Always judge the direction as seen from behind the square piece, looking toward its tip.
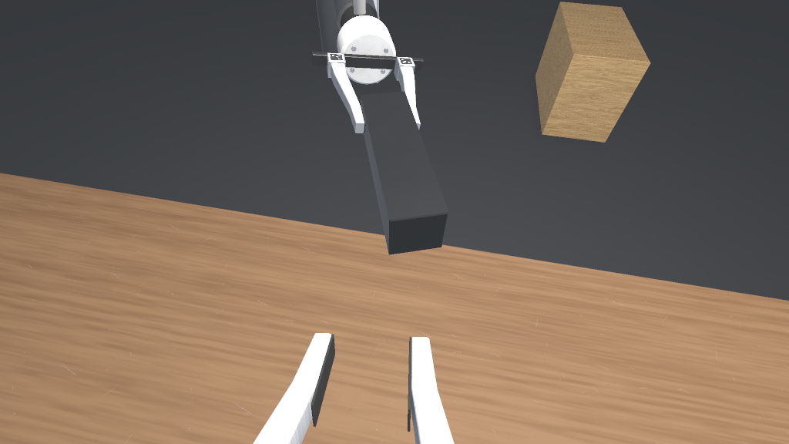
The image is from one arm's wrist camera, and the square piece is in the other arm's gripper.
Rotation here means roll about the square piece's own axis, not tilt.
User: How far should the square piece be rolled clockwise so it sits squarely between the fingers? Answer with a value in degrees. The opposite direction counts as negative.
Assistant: -8
